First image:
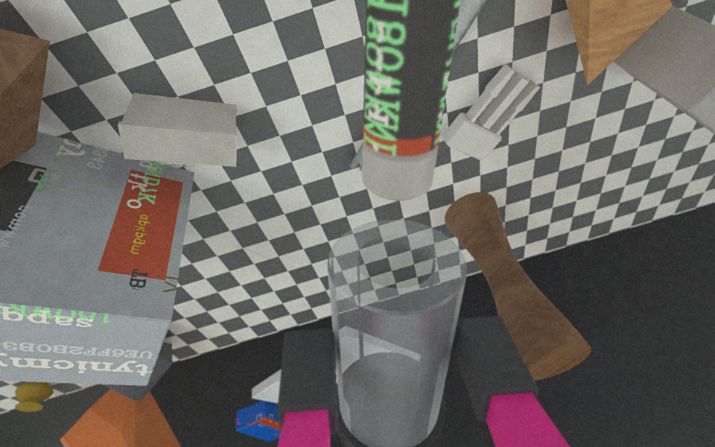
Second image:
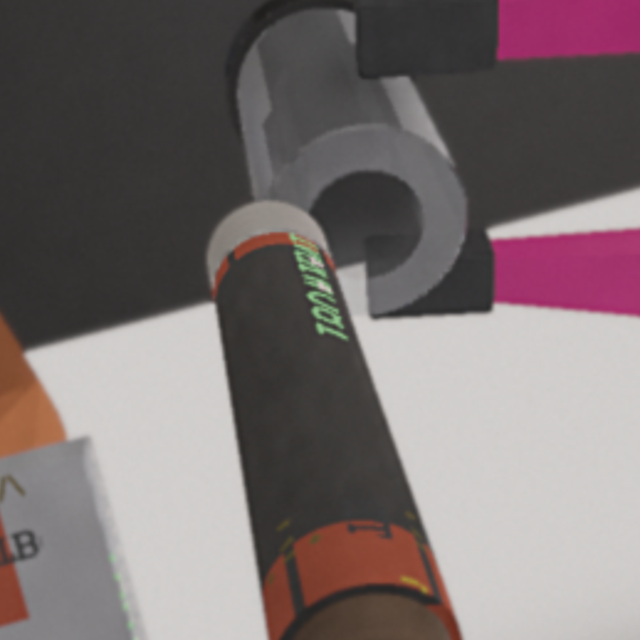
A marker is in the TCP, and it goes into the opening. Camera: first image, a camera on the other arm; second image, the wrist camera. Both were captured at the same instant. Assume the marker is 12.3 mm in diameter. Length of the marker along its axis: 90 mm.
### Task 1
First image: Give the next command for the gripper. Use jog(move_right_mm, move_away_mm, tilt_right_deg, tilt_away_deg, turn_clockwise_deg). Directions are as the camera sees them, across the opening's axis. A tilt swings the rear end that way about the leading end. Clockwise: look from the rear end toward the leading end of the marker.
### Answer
jog(0.6, -11.4, -2, 1, 0)
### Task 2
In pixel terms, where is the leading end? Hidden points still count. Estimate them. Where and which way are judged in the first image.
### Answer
x=396, y=183
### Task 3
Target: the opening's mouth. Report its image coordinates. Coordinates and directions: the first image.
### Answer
x=396, y=259
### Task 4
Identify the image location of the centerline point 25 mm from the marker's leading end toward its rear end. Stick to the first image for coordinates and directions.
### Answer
x=410, y=31
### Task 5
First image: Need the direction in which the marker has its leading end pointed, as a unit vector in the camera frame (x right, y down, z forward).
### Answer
[-0.01, 0.78, 0.63]
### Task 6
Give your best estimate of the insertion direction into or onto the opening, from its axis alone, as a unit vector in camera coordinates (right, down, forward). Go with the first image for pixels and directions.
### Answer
[0.02, 0.79, 0.61]
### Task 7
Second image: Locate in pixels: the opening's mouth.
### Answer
x=365, y=225
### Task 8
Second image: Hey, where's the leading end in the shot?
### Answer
x=266, y=253
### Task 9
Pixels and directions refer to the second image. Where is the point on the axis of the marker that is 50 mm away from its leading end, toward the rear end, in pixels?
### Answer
x=337, y=535
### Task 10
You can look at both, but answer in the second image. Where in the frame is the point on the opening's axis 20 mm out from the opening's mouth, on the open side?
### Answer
x=393, y=311
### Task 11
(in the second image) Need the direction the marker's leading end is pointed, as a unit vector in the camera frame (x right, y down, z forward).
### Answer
[-0.12, -0.50, 0.86]
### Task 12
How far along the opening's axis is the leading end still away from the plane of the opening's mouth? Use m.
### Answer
0.008 m
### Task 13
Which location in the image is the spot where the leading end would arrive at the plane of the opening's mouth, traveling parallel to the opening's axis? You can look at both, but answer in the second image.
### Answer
x=261, y=223
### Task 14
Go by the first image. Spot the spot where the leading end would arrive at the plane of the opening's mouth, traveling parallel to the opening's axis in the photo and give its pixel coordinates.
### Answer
x=395, y=218
